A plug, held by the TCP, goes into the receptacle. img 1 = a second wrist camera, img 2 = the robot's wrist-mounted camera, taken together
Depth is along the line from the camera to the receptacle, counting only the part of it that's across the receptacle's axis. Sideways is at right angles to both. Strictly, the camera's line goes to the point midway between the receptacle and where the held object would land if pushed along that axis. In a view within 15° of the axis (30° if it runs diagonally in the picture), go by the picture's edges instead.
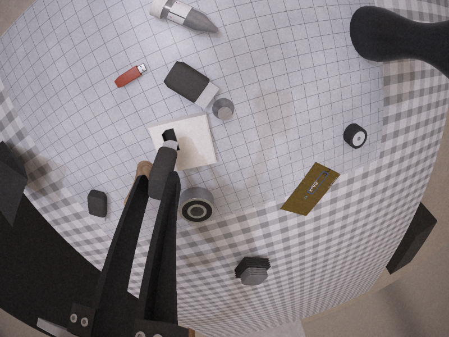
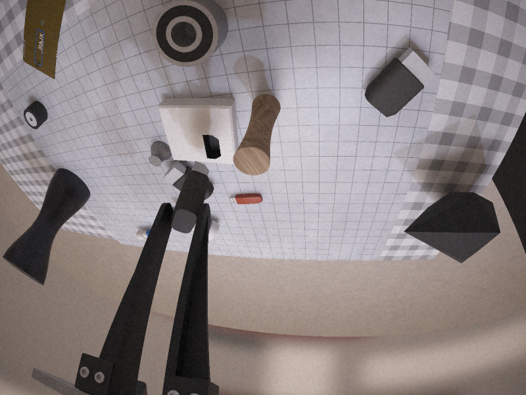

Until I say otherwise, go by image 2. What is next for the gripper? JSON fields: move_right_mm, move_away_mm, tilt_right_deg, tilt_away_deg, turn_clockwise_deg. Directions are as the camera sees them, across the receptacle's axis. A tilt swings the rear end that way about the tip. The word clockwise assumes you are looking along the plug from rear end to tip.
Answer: {"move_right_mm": 1.3, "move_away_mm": -5.0, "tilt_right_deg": -4, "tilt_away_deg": 10, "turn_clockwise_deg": -27}
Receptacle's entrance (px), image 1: (170, 140)
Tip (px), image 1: (169, 150)
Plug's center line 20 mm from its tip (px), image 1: (164, 166)
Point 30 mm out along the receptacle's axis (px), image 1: (166, 155)
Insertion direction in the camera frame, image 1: [-0.12, -0.55, 0.83]
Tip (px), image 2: (197, 175)
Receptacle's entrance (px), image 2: (212, 147)
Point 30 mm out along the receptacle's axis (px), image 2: (200, 173)
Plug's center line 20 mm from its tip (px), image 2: (192, 193)
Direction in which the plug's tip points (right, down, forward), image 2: [0.00, -0.67, 0.74]
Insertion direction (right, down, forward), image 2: [0.13, -0.75, 0.65]
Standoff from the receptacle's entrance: 29 mm
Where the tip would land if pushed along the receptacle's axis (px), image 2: (209, 150)
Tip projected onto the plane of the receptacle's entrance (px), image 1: (172, 136)
